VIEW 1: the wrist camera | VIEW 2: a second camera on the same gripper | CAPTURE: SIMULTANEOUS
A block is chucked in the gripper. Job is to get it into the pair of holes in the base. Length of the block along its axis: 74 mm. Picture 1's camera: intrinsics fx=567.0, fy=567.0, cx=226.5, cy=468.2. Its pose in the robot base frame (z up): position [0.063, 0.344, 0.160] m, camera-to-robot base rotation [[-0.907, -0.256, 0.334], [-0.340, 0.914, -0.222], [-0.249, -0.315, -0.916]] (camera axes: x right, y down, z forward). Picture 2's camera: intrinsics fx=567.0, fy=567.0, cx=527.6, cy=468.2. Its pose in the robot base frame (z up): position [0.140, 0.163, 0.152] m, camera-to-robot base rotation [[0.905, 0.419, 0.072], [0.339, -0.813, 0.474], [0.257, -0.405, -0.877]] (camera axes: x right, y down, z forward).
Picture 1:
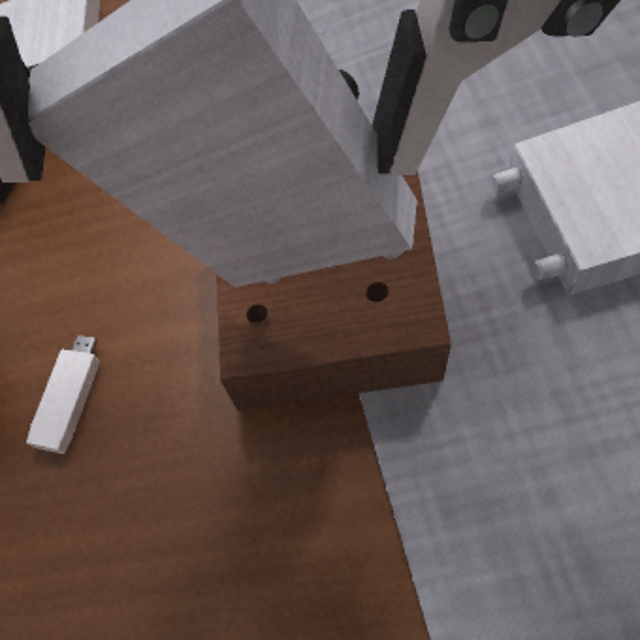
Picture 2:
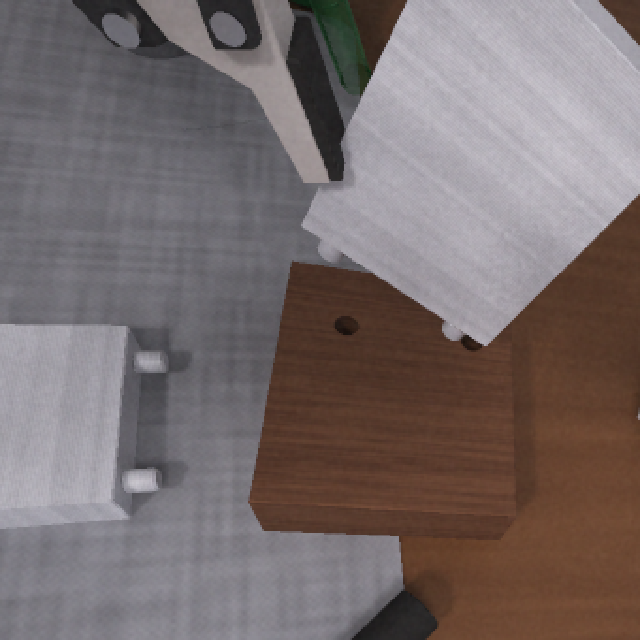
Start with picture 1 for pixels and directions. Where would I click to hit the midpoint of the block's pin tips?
(330, 262)
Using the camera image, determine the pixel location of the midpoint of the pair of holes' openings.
(315, 303)
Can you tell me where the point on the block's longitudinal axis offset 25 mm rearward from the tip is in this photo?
(279, 209)
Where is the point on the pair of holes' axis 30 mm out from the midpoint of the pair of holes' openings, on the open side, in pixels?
(302, 228)
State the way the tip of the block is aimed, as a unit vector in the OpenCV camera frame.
[0.60, 0.19, 0.78]
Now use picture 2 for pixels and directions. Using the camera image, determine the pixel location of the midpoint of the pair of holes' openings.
(410, 334)
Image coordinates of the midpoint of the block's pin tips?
(393, 295)
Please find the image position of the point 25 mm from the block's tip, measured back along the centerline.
(443, 225)
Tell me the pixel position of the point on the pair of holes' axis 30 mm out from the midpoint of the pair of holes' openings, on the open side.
(420, 254)
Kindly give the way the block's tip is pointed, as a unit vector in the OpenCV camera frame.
[-0.60, 0.40, 0.69]
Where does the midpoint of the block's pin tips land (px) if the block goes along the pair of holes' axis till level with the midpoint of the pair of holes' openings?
(390, 333)
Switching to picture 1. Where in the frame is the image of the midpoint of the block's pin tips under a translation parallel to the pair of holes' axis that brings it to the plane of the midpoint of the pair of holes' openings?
(335, 297)
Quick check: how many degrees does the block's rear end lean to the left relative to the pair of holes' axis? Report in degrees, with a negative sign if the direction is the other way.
23
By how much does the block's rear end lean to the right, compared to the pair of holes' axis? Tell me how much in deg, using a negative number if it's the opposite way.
-23
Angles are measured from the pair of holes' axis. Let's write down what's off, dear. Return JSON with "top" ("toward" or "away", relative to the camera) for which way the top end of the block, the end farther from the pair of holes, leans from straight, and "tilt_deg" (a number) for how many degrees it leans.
{"top": "toward", "tilt_deg": 3}
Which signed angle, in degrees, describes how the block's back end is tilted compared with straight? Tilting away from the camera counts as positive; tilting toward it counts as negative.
-3°
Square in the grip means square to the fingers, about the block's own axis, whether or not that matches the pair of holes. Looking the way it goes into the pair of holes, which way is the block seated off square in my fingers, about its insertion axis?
Clockwise
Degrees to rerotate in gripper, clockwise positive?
-12°
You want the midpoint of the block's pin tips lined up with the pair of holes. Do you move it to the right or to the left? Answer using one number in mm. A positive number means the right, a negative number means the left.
-5.5
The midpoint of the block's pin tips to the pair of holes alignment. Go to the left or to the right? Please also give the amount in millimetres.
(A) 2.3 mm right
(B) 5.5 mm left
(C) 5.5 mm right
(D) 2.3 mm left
B
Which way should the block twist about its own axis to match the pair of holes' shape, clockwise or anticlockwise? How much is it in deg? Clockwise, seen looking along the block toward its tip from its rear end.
anticlockwise, 14 degrees
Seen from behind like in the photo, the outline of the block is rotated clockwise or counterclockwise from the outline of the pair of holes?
clockwise
